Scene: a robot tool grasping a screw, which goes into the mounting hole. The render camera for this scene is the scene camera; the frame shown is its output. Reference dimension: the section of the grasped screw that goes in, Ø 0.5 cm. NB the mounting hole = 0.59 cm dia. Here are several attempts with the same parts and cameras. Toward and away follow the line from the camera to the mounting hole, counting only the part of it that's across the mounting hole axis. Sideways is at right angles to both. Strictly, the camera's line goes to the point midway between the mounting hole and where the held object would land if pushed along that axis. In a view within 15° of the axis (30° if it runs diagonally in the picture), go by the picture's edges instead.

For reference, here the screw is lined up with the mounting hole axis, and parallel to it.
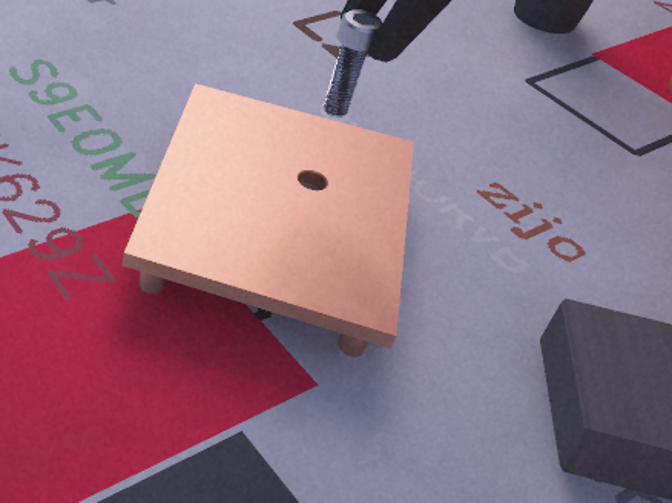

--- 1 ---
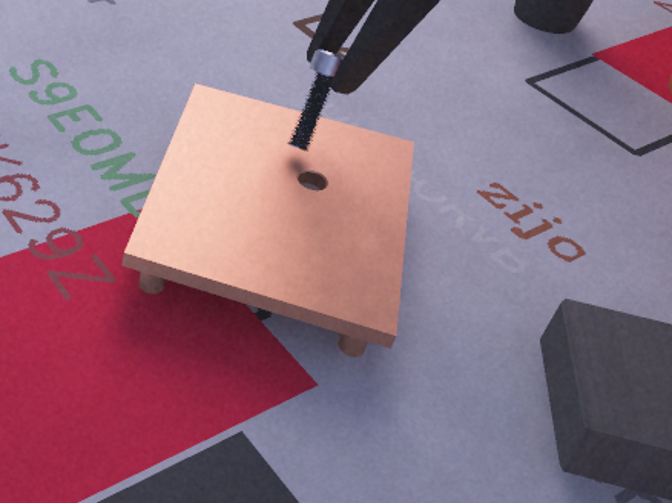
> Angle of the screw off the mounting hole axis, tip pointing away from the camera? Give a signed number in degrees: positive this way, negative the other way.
-33
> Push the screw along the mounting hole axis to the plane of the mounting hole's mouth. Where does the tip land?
(294, 157)

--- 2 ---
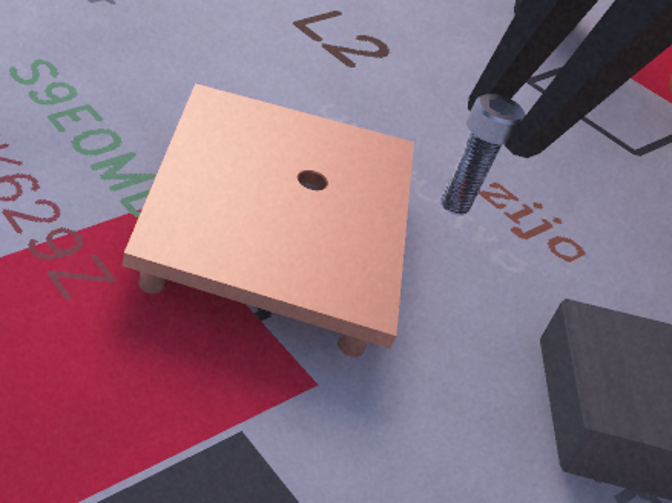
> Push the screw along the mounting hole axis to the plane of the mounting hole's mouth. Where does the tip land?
(411, 302)

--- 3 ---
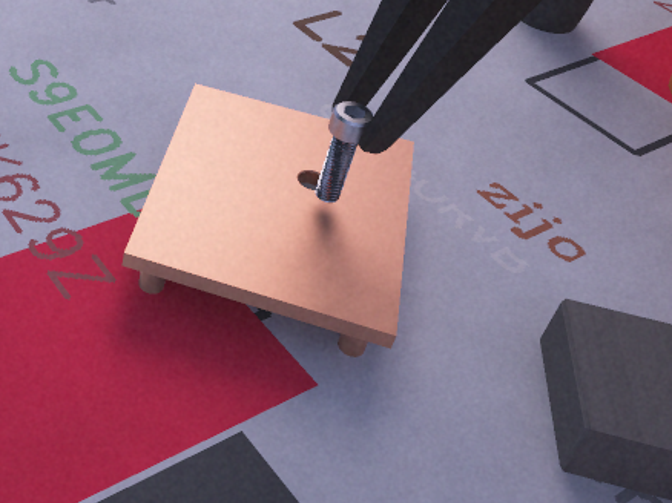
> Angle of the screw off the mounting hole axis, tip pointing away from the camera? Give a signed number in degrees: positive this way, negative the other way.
0
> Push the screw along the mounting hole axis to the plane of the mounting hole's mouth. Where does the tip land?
(323, 204)

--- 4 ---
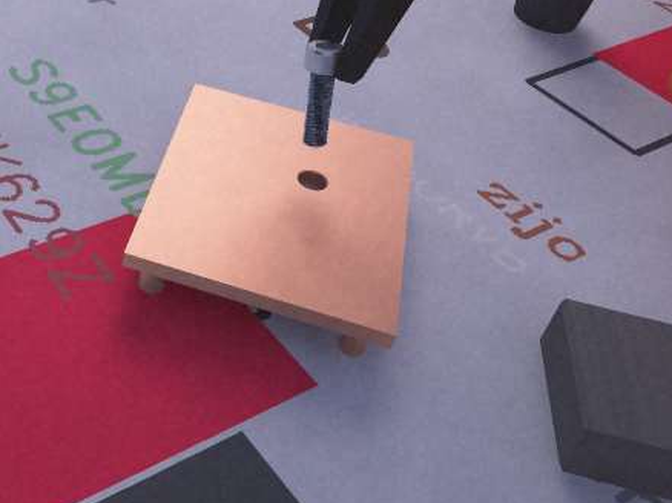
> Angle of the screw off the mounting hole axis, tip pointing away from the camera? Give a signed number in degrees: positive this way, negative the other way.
-9
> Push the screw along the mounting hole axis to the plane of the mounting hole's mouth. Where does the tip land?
(303, 176)
